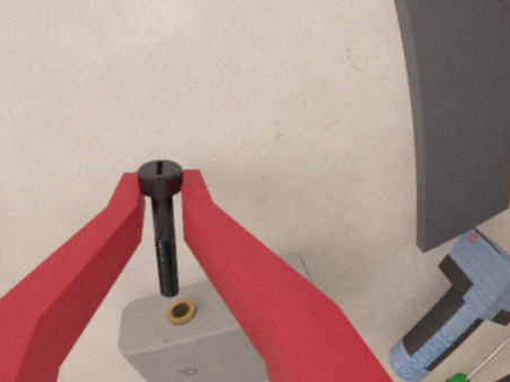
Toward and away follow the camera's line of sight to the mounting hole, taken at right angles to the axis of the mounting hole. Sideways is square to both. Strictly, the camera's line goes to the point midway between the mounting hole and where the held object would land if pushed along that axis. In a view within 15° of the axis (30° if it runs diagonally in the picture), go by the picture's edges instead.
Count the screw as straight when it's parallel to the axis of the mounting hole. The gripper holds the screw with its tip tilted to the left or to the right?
The tip is tilted to the left.
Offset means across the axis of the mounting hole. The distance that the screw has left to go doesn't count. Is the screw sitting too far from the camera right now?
Yes
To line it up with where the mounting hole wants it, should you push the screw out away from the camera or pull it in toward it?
Pull in
